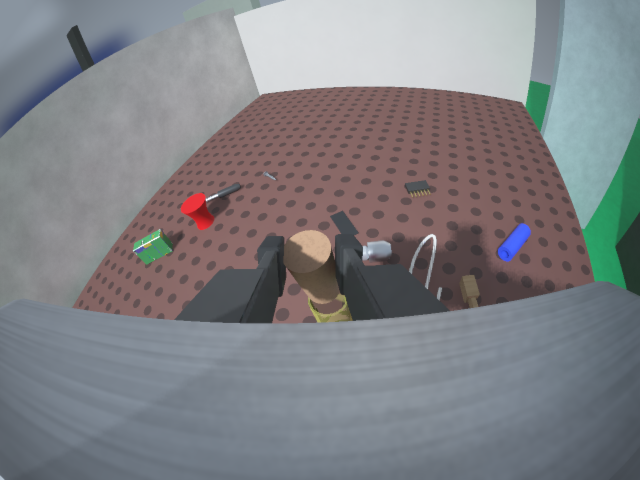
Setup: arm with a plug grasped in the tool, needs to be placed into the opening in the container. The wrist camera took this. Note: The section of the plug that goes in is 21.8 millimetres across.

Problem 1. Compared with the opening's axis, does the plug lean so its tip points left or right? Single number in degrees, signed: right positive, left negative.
2.4
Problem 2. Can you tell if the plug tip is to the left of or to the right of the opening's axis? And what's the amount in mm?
0.6 mm left
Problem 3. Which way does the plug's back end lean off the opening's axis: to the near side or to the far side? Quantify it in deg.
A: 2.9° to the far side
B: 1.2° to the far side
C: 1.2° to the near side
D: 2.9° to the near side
D
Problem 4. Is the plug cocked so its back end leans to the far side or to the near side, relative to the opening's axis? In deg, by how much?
2.9° to the near side
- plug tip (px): [323, 287]
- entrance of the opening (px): [328, 297]
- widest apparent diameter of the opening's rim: 37 px
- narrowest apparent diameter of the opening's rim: 32 px
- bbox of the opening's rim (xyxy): [309, 280, 346, 314]
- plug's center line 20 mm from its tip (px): [315, 270]
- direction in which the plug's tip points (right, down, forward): [0.22, 0.58, 0.78]
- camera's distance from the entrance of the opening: 16.0 cm
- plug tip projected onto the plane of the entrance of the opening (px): [326, 294]
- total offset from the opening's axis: 2.0 mm
